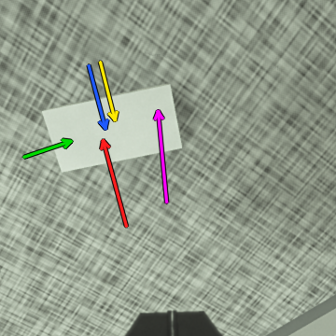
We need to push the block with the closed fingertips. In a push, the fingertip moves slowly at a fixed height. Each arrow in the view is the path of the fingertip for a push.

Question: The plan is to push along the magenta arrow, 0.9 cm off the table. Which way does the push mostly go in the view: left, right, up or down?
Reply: up

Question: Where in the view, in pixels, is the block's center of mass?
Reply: (116, 127)

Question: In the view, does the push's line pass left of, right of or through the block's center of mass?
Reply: Right of it

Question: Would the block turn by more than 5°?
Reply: Yes.
